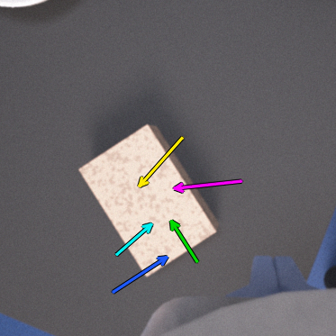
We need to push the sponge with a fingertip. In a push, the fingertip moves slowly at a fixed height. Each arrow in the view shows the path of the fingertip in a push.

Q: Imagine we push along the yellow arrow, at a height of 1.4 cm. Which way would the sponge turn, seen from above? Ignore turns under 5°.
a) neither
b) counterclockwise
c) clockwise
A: b
